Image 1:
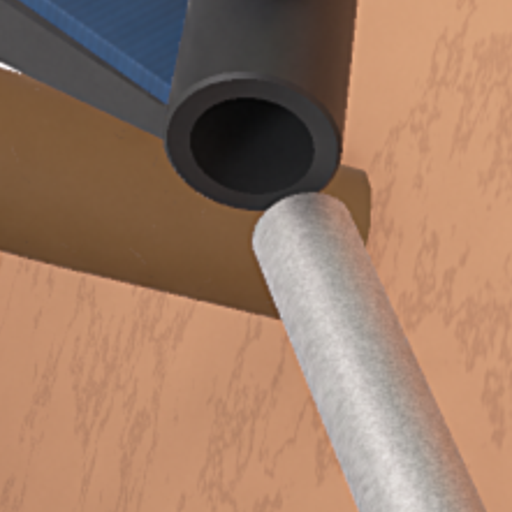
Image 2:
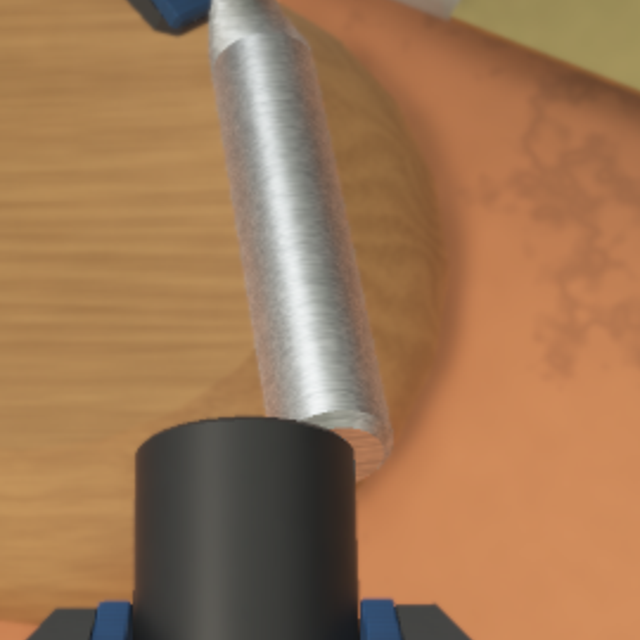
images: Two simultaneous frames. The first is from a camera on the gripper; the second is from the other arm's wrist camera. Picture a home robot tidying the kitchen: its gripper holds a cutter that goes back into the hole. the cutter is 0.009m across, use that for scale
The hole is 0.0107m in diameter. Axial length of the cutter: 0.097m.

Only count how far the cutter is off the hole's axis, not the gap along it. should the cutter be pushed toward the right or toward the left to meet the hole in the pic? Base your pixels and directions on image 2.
toward the left
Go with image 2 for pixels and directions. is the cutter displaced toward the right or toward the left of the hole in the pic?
toward the right
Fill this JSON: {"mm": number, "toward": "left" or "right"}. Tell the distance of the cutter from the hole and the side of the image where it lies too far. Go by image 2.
{"mm": 6.5, "toward": "right"}
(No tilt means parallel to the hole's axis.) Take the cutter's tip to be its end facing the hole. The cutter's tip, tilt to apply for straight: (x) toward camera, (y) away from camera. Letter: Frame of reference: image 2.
y
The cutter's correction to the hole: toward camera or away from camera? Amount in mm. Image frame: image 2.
Toward camera, 5.9 mm.
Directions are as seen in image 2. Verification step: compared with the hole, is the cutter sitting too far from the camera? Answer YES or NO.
YES
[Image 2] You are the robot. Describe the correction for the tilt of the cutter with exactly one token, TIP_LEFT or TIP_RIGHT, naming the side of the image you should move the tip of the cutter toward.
TIP_LEFT
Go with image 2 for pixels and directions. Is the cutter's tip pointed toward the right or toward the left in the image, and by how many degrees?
Toward the right, 7°
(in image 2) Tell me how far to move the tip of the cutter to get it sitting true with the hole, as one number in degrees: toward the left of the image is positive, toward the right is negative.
7°
